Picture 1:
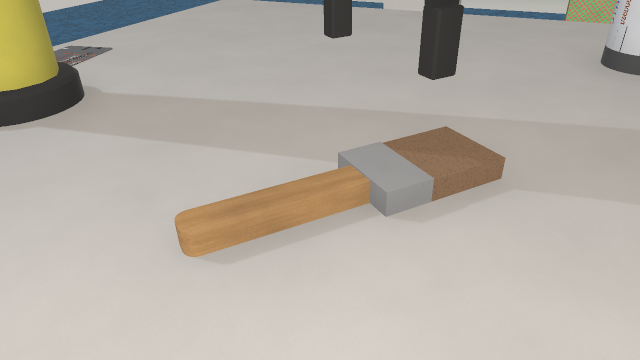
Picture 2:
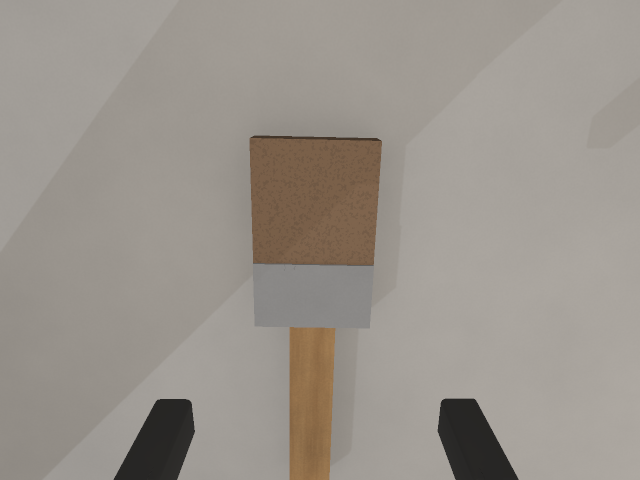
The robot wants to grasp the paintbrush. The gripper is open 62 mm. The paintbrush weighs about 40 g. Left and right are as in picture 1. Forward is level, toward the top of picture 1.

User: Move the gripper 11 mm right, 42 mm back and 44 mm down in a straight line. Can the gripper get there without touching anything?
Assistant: Yes.
